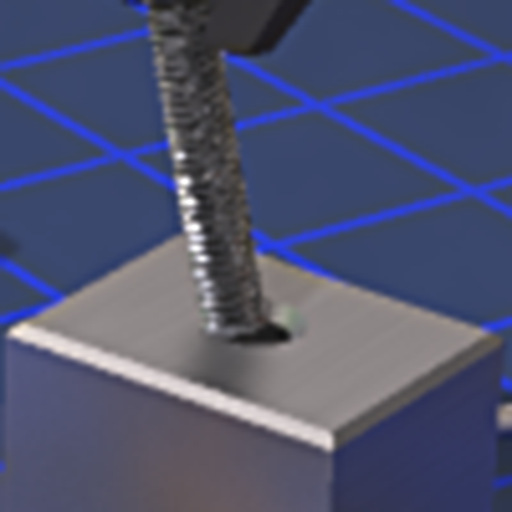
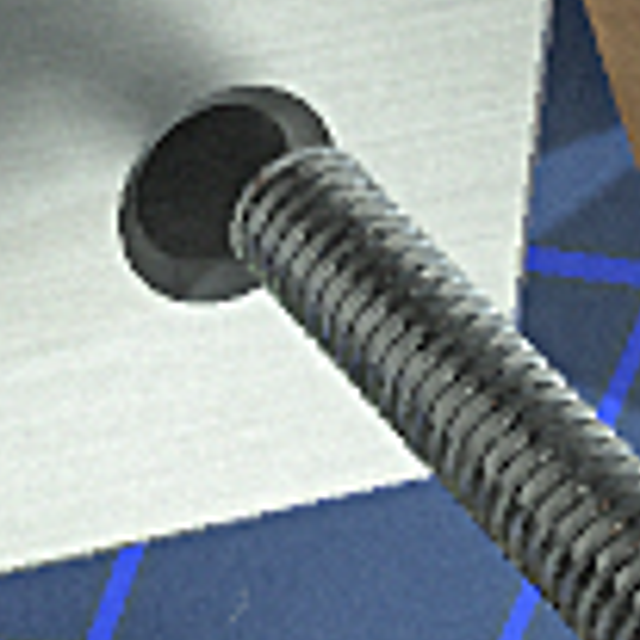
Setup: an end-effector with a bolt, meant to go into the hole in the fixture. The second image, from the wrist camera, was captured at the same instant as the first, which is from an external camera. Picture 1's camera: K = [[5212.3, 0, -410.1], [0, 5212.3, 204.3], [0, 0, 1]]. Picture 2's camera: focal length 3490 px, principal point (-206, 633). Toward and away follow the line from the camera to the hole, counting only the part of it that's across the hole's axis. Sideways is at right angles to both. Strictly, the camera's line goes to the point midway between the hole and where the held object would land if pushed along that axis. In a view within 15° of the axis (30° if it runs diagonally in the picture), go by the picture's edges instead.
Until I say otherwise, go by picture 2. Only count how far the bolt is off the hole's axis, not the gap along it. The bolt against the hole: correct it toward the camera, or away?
toward the camera
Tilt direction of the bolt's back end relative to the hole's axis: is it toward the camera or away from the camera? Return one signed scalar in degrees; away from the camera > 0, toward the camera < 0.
11
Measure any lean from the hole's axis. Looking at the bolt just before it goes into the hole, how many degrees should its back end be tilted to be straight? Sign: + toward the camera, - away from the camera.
+11°
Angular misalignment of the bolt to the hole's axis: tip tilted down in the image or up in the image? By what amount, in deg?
up, 4°
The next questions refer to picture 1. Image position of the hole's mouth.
(254, 321)
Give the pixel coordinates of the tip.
(234, 322)
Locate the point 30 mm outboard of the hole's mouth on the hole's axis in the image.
(268, 84)
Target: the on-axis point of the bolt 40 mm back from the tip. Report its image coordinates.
(179, 2)
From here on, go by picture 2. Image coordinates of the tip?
(291, 204)
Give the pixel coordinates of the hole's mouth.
(228, 196)
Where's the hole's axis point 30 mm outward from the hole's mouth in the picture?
(520, 470)
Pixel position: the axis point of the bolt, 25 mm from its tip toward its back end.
(562, 496)
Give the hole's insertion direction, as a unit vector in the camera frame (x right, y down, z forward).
[-0.34, -0.52, 0.79]
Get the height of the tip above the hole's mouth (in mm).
0.9 mm
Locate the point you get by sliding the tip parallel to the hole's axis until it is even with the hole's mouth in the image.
(284, 197)
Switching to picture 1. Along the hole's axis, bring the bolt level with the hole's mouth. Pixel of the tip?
(233, 329)
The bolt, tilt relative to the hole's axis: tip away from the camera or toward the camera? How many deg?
toward, 1°
